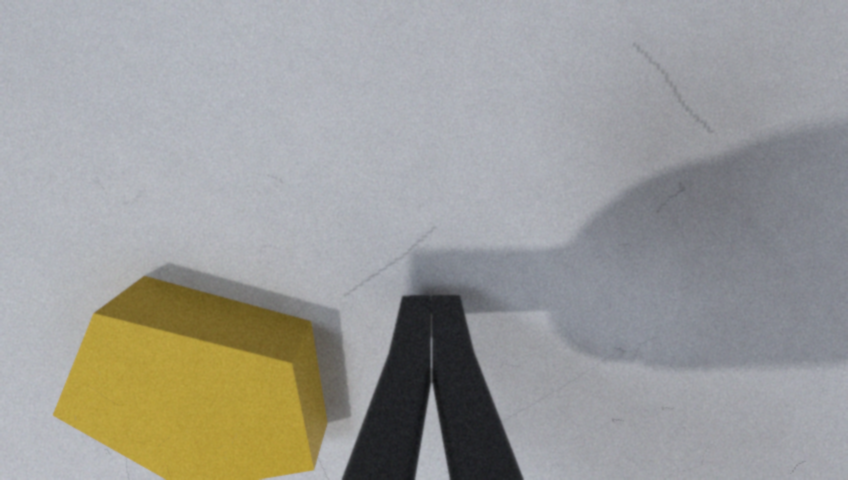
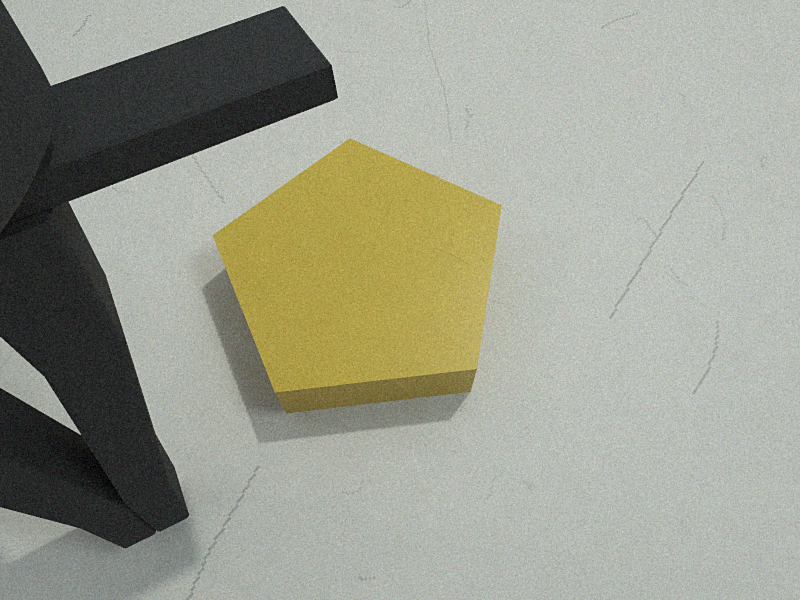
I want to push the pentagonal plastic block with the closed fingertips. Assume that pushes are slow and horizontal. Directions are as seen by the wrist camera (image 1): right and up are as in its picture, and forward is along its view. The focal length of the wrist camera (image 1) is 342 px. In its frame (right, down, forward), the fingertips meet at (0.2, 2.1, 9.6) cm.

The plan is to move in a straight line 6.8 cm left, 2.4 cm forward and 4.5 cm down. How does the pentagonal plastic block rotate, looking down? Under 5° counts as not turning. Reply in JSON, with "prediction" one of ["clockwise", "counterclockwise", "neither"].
{"prediction": "clockwise"}
